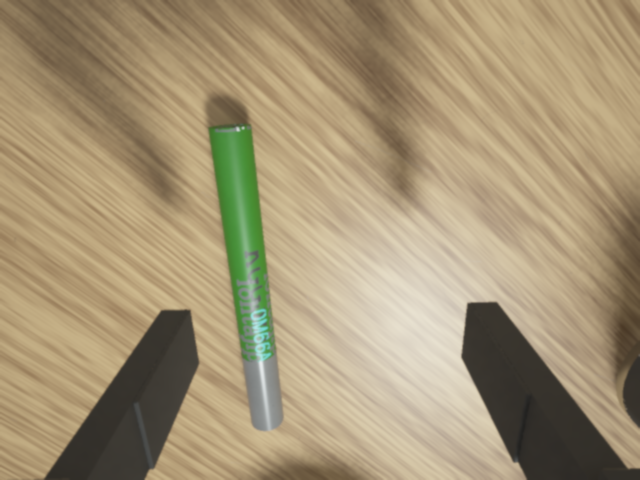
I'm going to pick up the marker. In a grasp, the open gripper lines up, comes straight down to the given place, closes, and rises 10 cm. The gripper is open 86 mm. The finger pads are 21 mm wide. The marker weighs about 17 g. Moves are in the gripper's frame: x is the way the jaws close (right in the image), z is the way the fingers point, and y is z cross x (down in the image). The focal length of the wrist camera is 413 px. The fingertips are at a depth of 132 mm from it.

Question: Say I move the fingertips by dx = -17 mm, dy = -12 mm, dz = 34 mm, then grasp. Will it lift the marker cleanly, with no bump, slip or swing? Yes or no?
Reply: No

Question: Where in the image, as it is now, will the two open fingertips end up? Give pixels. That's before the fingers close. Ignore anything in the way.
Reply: (172, 260) and (393, 254)

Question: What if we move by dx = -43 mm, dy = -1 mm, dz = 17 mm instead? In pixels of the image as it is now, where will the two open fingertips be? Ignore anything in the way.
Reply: (89, 310) and (327, 304)

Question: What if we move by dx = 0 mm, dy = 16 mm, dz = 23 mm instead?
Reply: (217, 337) and (439, 332)

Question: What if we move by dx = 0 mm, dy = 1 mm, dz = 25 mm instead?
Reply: (214, 299) and (442, 293)

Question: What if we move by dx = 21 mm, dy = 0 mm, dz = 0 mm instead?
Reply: (261, 335) and (531, 328)

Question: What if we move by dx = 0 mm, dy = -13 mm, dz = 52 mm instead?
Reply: (225, 241) and (427, 235)

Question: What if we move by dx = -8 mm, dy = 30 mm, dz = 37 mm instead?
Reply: (210, 346) and (409, 341)
